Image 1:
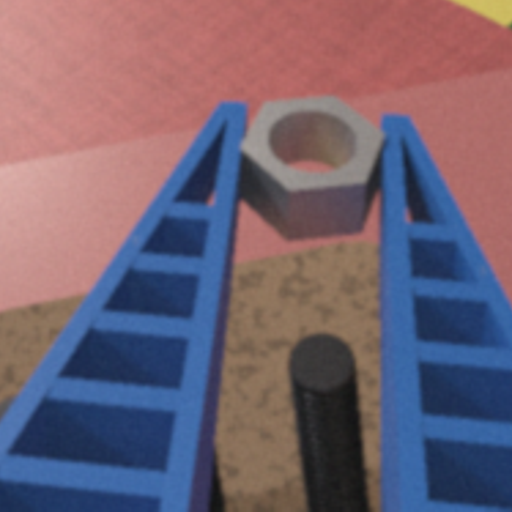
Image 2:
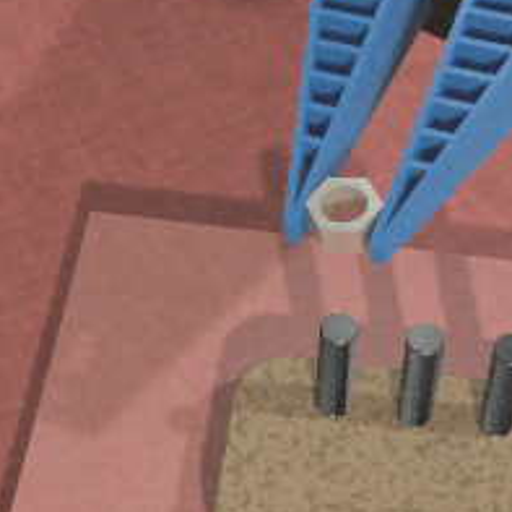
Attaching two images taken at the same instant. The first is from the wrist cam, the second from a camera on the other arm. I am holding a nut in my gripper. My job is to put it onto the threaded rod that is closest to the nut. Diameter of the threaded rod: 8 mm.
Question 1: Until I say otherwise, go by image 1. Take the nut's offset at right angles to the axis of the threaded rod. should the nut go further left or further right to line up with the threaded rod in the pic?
further left
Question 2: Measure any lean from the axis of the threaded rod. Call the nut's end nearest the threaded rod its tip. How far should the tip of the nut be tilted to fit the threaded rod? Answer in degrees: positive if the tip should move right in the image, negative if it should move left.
+7.0°
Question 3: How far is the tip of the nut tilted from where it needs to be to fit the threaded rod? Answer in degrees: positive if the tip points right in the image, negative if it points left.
-7.0°
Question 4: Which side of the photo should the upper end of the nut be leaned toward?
The left.
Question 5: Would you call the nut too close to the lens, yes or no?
Yes
